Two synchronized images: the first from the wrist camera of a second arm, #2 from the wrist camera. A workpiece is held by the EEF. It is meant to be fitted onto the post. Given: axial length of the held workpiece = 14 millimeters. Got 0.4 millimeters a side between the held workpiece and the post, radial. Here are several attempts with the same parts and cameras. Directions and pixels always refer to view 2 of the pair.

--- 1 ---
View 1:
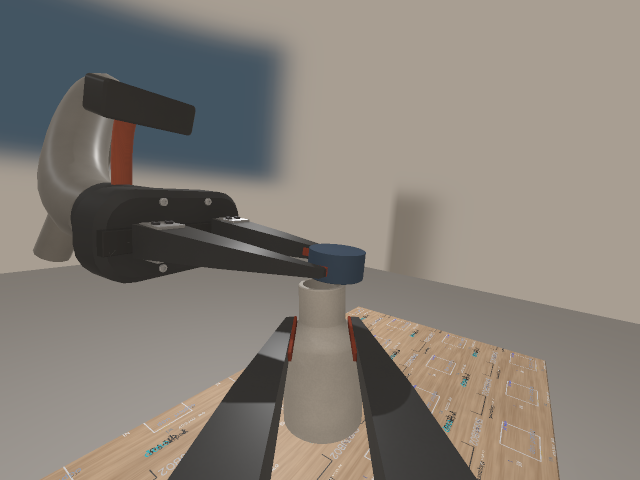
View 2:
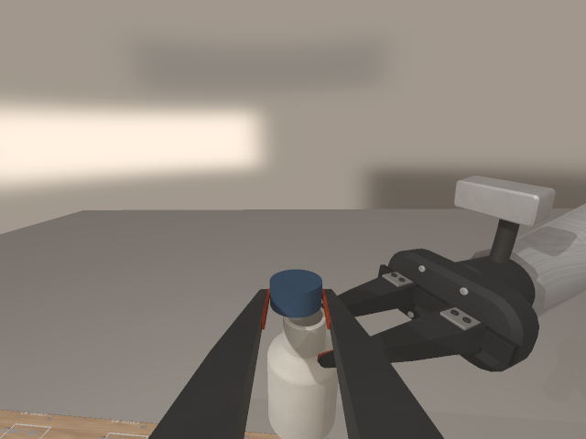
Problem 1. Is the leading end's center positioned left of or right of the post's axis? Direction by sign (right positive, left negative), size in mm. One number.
-5.0
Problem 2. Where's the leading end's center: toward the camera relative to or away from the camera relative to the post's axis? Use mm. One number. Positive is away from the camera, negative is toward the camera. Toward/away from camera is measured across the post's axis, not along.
4.7
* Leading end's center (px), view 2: (295, 303)

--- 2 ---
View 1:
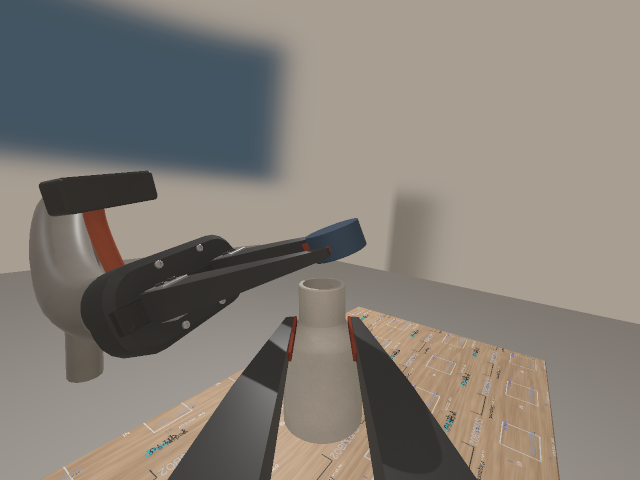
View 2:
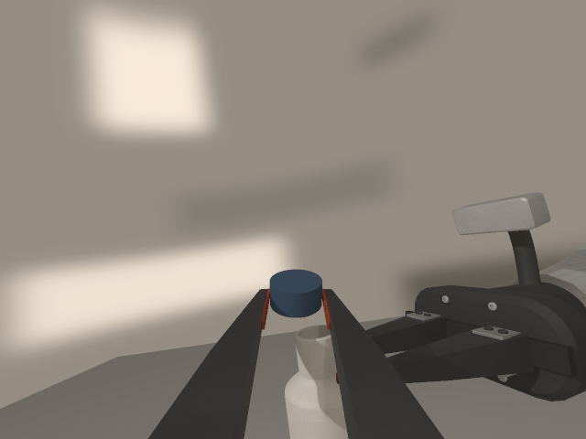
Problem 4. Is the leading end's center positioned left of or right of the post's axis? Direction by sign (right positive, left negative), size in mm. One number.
-8.7
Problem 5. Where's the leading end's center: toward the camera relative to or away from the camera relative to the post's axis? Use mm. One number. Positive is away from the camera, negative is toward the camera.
6.8
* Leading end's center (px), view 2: (295, 303)

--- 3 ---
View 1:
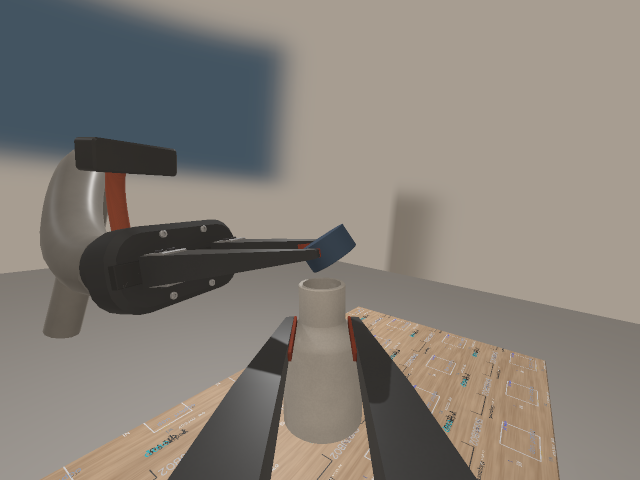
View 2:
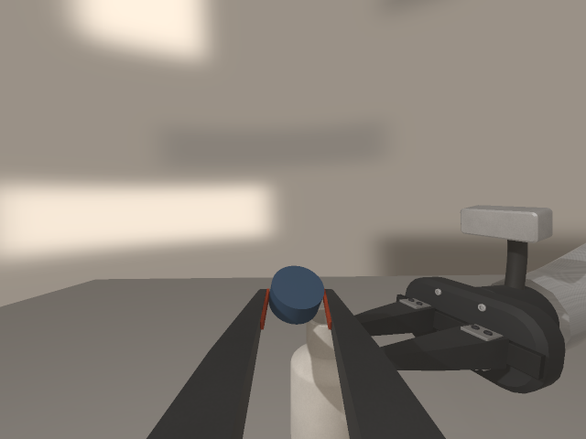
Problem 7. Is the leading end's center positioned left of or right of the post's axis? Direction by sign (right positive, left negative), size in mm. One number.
-18.7
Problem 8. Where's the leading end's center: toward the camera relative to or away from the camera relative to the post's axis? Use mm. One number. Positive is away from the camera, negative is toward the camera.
-2.1
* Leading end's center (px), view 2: (293, 301)

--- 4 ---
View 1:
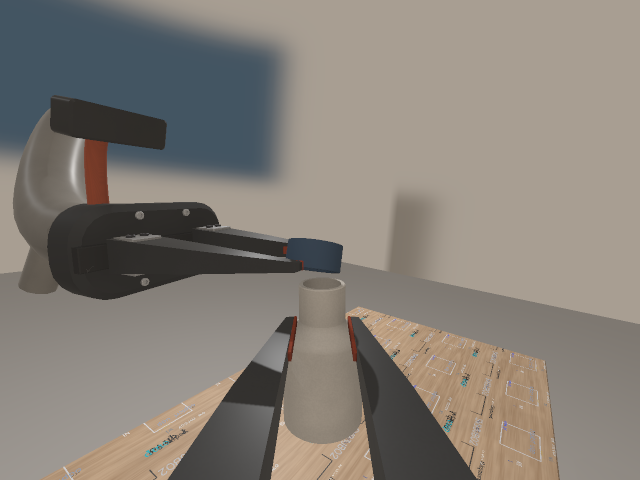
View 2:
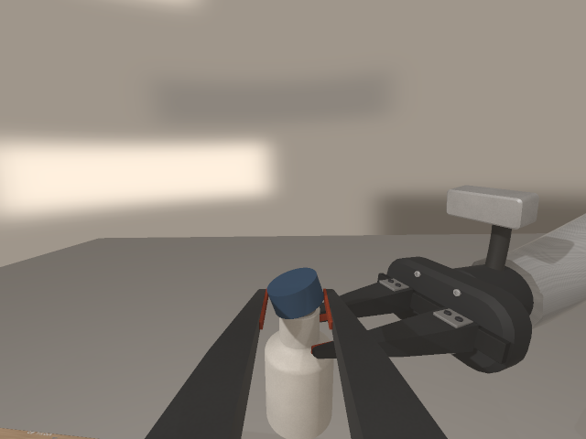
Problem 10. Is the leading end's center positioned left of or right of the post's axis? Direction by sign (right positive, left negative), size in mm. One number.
0.1
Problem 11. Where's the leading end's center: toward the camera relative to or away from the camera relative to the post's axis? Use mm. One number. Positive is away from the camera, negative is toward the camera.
-5.4
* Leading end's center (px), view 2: (299, 302)

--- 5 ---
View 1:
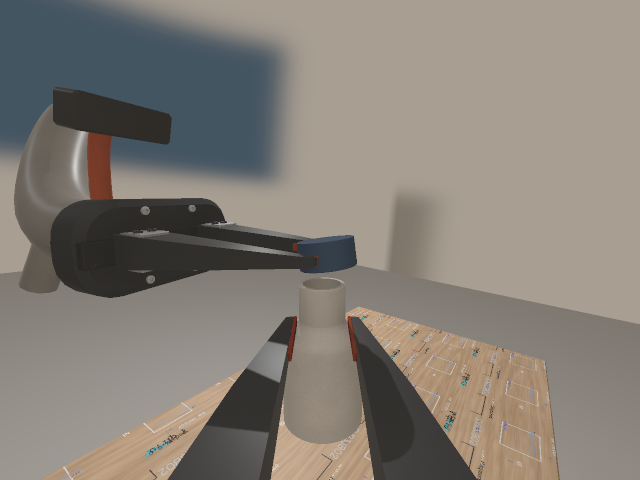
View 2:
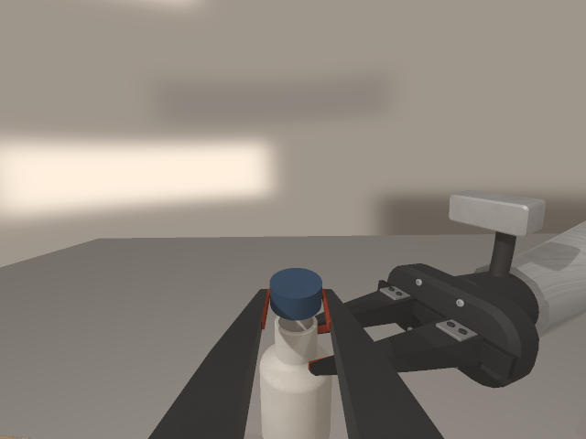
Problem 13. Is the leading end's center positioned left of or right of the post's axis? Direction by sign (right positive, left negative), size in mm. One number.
0.0
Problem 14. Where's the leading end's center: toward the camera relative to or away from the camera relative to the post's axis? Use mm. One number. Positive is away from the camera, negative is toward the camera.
3.7
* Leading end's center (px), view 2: (295, 302)

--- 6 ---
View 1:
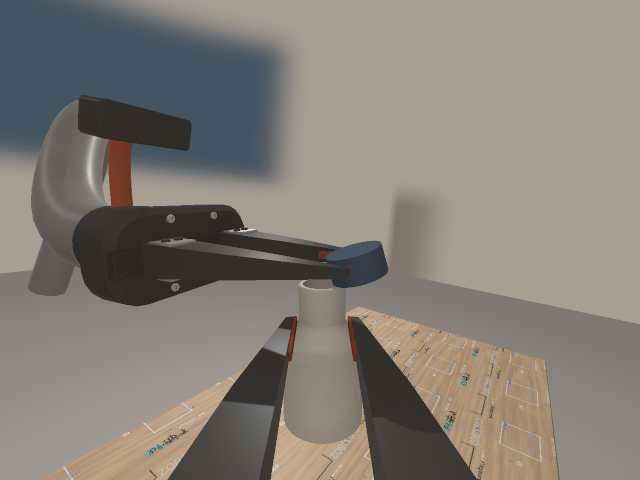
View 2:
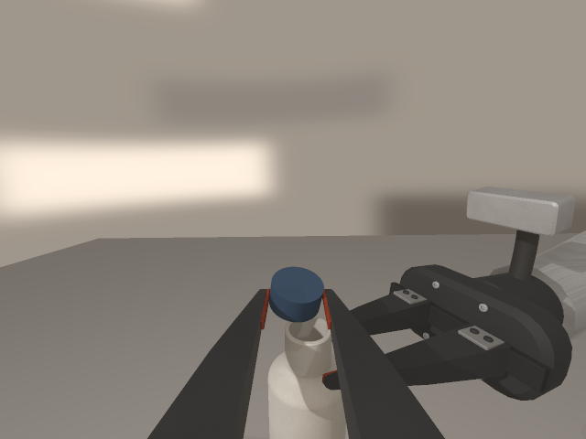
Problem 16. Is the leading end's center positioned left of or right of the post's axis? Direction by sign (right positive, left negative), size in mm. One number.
-7.3
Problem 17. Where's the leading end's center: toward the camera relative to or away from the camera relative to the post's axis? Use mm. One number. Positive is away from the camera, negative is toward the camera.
17.7
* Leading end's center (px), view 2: (294, 302)
